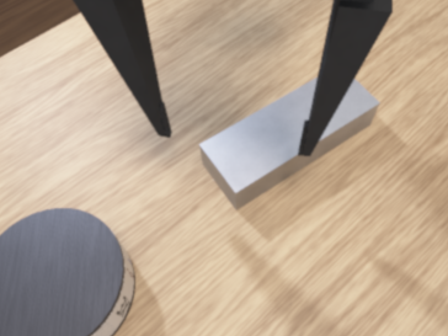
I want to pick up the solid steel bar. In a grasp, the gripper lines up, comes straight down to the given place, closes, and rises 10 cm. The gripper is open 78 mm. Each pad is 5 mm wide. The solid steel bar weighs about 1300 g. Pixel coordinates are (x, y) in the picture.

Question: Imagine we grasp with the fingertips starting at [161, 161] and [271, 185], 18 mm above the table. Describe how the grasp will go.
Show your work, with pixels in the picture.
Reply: Way in: clear.
The fingers overlap it by 11 mm from their tips.
They meet a corner or a slope.
That's too steep for friction to hold.
Answer: It slips out as the fingers close.
